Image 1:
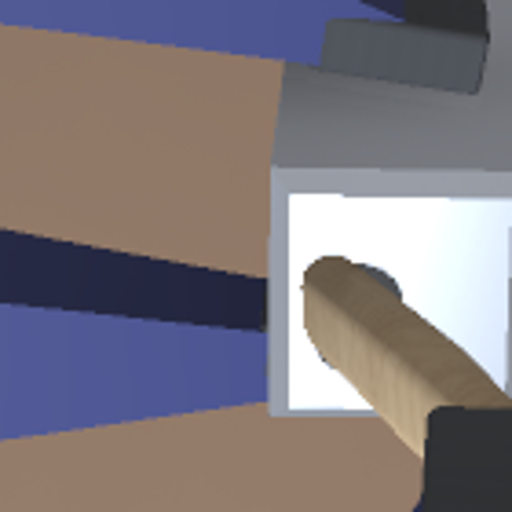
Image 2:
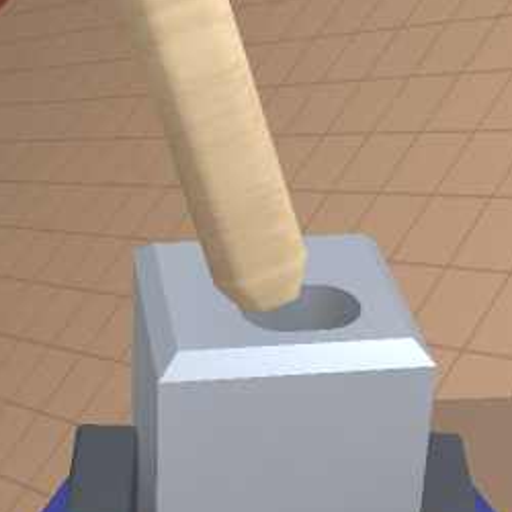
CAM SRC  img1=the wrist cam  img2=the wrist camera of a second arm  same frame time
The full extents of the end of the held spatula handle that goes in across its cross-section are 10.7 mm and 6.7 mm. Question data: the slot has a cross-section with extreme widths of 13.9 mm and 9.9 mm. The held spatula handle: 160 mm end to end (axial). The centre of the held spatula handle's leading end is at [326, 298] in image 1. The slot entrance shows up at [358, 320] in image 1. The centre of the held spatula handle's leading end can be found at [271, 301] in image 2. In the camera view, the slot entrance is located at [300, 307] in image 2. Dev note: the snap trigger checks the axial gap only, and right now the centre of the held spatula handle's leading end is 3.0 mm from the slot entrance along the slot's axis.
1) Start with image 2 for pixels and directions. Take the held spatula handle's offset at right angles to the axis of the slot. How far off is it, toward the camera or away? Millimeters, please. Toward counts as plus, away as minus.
+4 mm

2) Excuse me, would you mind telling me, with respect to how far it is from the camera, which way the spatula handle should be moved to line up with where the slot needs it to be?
Farther from the camera

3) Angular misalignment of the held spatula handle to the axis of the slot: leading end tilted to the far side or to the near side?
Near side

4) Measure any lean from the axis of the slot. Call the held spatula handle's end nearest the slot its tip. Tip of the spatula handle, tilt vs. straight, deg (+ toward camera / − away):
8°

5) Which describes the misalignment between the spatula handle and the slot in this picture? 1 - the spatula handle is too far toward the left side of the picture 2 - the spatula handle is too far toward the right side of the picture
1

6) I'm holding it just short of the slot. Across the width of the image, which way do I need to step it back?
To the right.

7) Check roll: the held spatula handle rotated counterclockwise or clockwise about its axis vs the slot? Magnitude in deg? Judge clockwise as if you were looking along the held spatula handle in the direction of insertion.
Counterclockwise, 4°

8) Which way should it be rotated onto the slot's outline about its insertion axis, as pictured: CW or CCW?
CW
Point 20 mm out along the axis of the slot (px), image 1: [353, 407]
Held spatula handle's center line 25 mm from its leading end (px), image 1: [368, 335]
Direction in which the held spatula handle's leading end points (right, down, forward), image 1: [-0.23, -0.04, 0.97]
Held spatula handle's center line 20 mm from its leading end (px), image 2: [217, 133]
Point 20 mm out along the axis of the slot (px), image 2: [310, 146]
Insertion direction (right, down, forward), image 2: [-0.04, 0.89, 0.46]
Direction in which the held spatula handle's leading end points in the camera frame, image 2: [0.29, 0.91, 0.30]
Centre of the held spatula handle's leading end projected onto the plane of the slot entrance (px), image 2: [269, 325]
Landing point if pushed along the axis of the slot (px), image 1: [327, 286]

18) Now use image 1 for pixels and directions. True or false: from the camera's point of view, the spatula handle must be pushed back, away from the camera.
True
